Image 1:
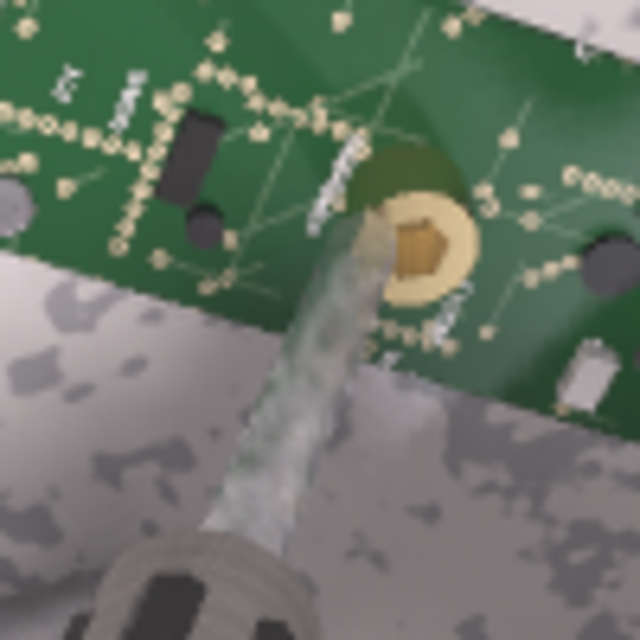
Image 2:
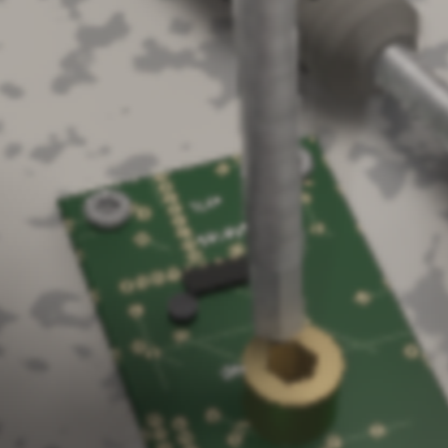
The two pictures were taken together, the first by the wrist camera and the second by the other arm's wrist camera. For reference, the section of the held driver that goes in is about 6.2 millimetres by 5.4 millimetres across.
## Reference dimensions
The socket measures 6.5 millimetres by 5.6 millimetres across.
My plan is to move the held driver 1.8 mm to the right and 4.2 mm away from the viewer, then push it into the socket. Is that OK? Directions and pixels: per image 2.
No. That move goes the wrong way. Tilt the held driver's back end 4° to the right and 15° toward the viewer, pivoting on its tip. Roll it 19° clockwise, as seen from its back end. Shift the held driver 1.8 mm to the right and 4.2 mm toward the viewer. Then slide it straight in.
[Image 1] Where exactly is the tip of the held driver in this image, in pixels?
(366, 241)
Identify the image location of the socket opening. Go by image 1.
(413, 249)
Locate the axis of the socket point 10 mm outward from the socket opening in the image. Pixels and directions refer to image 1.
(424, 312)
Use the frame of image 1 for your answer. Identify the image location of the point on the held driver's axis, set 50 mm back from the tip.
(251, 523)
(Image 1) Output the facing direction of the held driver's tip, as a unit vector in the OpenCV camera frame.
[0.26, -0.60, 0.75]
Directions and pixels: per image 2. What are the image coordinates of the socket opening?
(292, 362)
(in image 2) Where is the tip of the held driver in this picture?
(277, 327)
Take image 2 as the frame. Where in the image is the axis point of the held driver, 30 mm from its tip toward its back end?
(268, 97)
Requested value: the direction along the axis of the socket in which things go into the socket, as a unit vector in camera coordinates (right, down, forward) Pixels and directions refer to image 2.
[0.03, 0.63, 0.77]
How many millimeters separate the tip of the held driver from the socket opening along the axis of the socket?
0.9 mm
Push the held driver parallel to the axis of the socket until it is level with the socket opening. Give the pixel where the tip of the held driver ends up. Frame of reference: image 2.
(277, 332)
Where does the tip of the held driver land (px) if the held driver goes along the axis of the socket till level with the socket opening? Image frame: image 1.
(365, 235)
